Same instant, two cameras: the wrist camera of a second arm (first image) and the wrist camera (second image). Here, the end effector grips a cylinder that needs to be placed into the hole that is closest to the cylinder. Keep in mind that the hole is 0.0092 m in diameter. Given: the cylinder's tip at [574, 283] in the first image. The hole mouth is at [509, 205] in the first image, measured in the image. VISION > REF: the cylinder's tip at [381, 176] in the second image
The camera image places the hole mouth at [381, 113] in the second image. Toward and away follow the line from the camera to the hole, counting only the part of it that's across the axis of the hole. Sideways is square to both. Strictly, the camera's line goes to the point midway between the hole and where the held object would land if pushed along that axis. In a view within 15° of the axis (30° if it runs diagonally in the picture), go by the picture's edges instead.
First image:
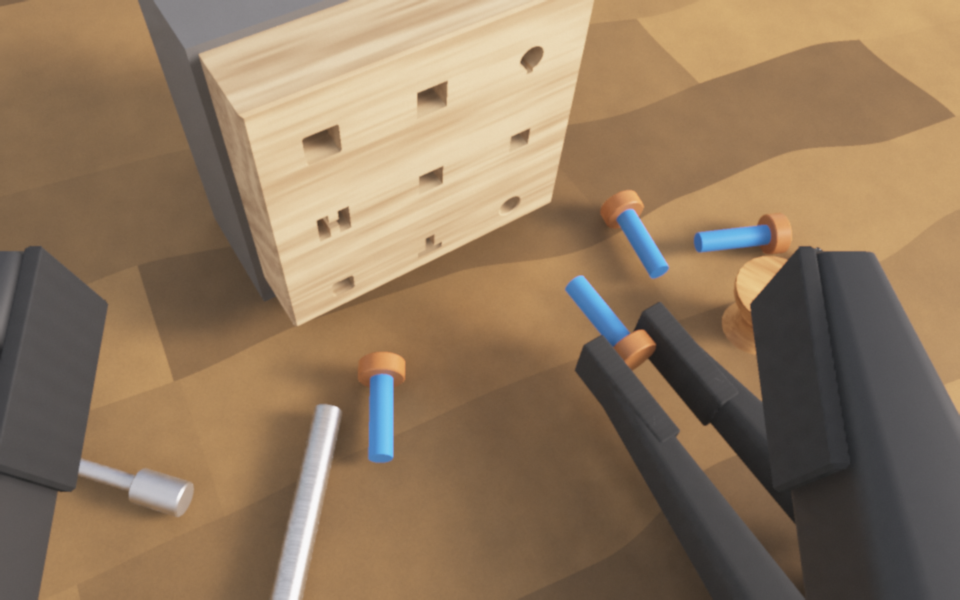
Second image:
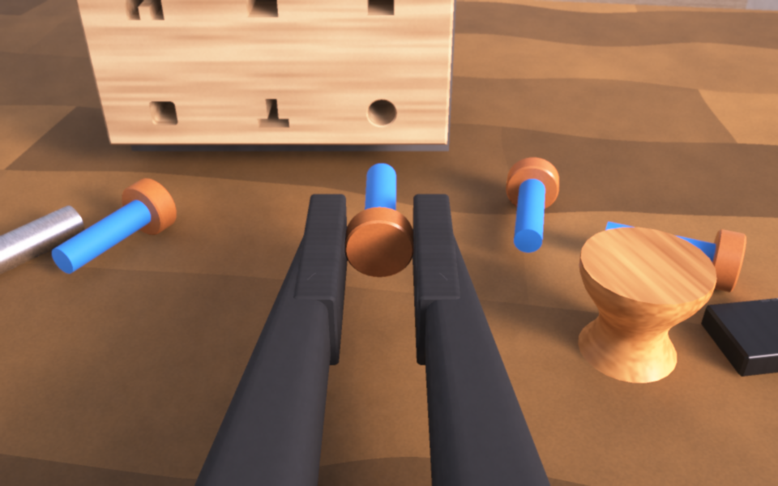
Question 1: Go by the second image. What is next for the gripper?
It's lined up and straight, so push it straight in.
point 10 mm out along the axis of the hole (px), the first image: [524, 224]
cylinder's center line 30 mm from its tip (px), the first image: [625, 346]
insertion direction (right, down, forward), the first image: [-0.54, -0.73, 0.41]
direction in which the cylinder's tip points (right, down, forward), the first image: [-0.54, -0.73, 0.42]
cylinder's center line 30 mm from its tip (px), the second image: [379, 235]
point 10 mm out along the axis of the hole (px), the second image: [381, 126]
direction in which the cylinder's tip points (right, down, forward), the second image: [0.00, -0.56, 0.83]
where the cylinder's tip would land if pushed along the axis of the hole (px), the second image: [382, 113]
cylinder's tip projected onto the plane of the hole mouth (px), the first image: [510, 205]
